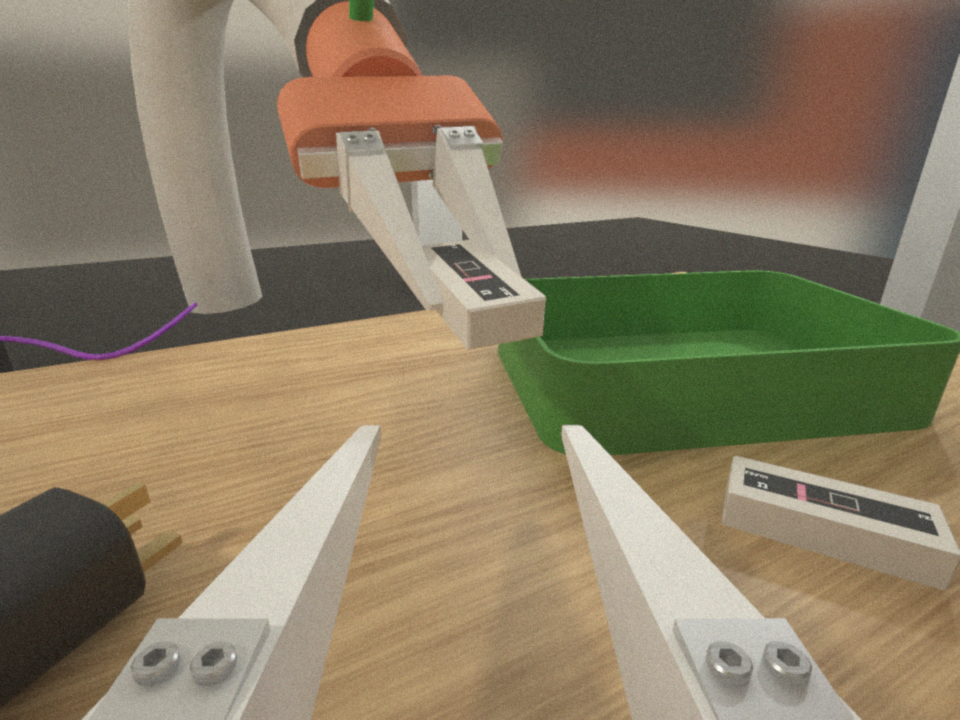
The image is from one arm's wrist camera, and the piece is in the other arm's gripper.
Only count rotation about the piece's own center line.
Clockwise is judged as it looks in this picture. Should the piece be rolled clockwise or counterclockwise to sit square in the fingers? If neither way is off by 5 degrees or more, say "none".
none
